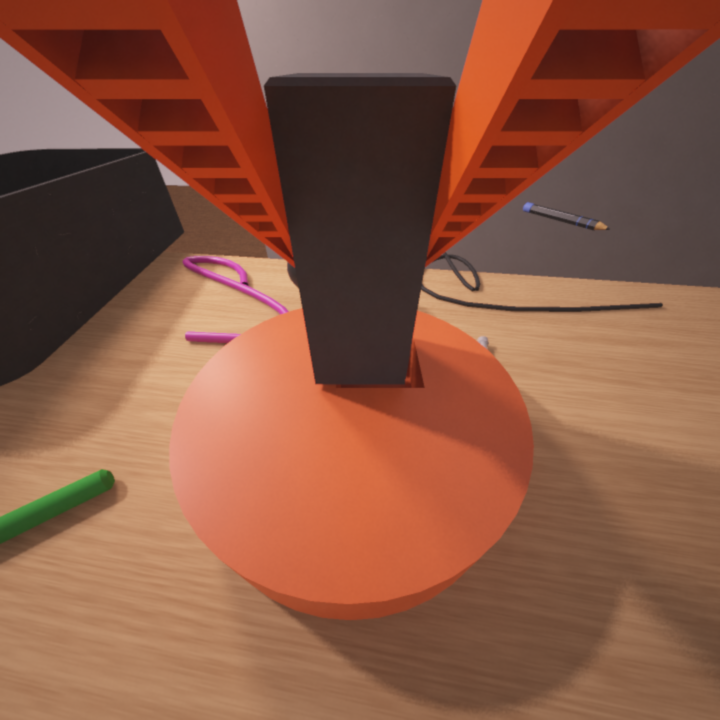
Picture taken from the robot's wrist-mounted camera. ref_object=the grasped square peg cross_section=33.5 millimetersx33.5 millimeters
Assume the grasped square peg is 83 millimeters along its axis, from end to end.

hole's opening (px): (378, 358)
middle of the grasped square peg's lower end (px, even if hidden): (359, 355)
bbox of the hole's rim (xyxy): [335, 333, 424, 388]
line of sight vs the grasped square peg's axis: 45°
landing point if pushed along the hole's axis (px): (360, 358)
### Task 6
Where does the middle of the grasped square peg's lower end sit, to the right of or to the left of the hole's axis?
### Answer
left
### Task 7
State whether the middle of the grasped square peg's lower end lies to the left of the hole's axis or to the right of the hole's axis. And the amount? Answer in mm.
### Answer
7.7 mm left
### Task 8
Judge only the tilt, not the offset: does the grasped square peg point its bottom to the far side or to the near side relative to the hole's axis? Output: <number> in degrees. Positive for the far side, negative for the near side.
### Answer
3
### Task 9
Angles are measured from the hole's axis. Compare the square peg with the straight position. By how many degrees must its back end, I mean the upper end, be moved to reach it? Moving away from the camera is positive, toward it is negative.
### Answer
+3°
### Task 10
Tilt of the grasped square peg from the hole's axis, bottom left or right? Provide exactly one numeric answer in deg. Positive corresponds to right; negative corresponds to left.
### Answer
0
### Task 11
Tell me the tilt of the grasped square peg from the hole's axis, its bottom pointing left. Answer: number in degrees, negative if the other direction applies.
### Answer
0
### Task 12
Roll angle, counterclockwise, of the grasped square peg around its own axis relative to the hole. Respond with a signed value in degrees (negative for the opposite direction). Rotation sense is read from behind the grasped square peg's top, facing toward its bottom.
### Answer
0
